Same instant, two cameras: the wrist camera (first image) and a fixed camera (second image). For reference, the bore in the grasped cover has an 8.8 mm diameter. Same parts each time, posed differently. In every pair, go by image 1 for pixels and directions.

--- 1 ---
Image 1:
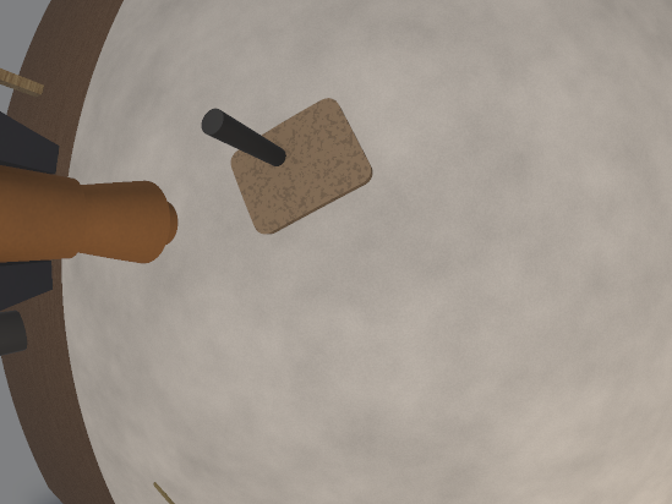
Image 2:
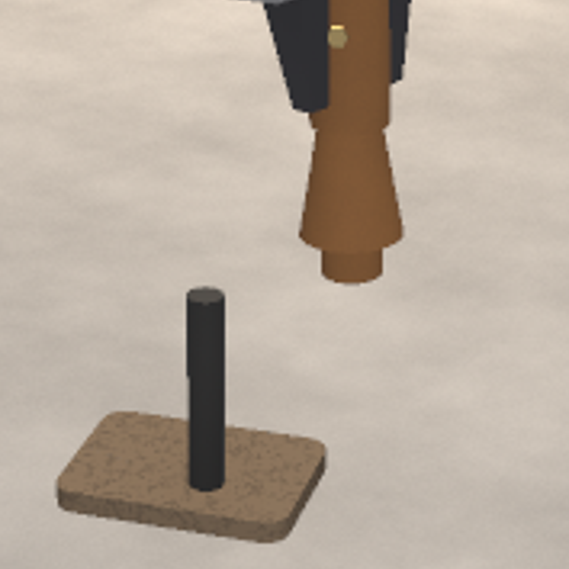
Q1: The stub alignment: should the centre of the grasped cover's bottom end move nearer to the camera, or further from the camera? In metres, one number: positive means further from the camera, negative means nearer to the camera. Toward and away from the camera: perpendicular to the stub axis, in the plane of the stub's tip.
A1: -0.0085
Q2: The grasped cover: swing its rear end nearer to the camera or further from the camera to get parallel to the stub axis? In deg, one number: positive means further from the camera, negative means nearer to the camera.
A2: 3

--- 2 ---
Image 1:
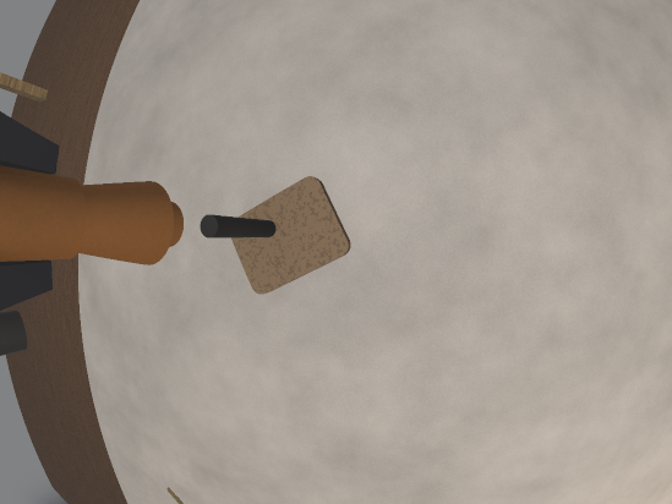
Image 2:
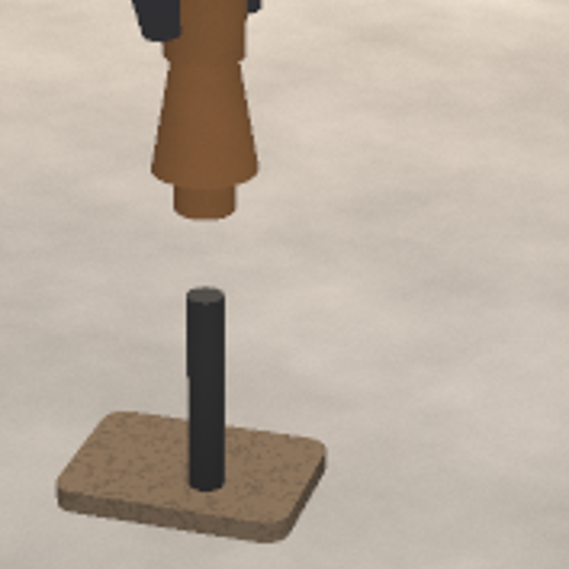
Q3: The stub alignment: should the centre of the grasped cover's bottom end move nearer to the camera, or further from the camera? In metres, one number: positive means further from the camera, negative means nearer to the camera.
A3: 0.0000
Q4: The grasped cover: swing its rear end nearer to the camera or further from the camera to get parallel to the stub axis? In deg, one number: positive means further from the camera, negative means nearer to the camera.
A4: 0

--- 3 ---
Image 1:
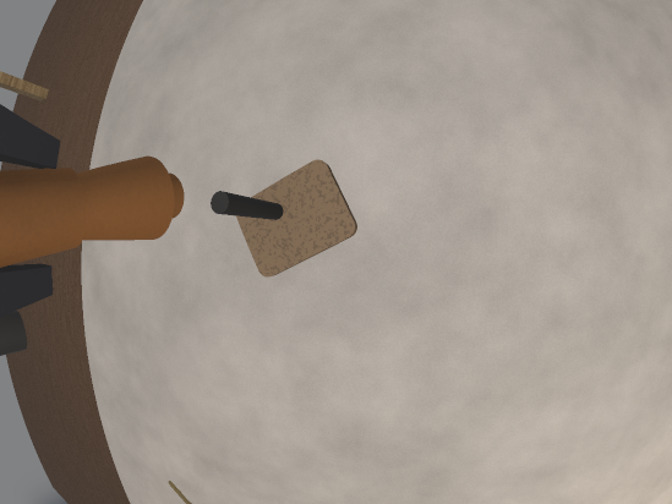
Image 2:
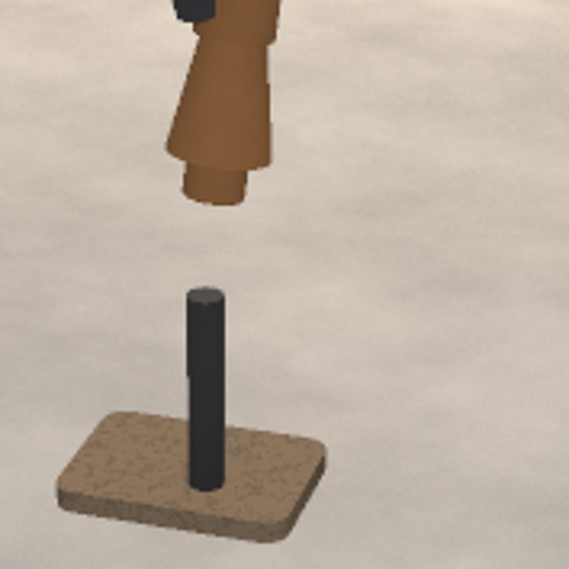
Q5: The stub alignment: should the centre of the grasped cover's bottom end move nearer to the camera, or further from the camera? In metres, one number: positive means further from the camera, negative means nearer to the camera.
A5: -0.0022

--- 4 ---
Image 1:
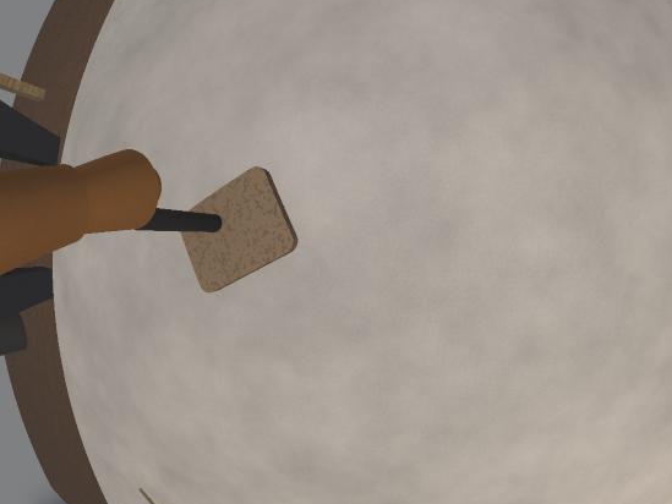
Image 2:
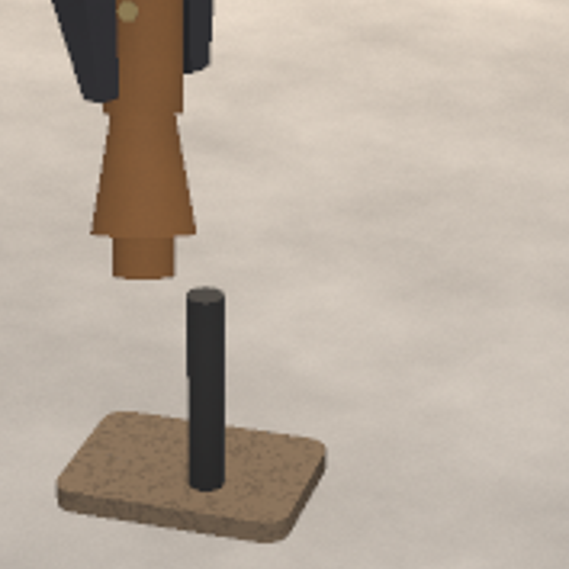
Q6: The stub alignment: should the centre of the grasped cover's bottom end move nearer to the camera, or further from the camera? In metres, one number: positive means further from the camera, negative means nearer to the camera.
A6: 0.0082
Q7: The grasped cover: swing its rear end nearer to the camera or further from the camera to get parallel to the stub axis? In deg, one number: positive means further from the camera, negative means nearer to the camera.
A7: 16
